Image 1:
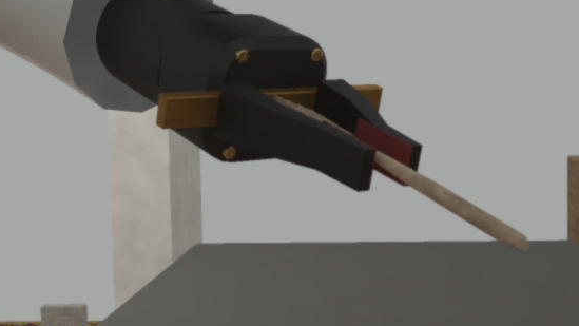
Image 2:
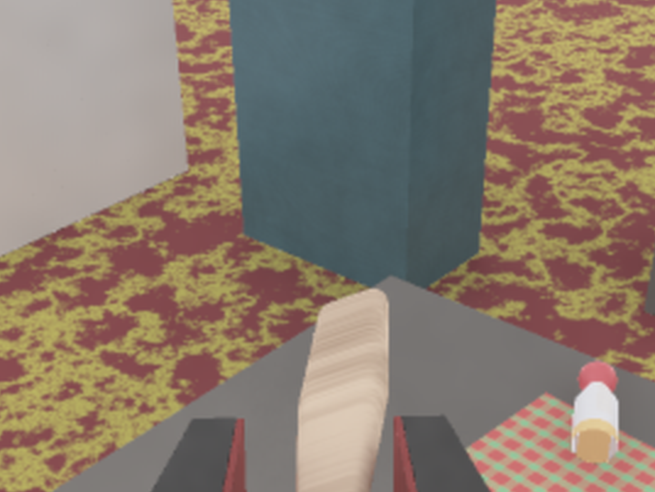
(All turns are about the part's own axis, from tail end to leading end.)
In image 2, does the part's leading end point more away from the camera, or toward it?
Away
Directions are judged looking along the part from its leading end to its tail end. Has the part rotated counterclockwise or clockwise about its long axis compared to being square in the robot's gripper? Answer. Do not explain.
Clockwise
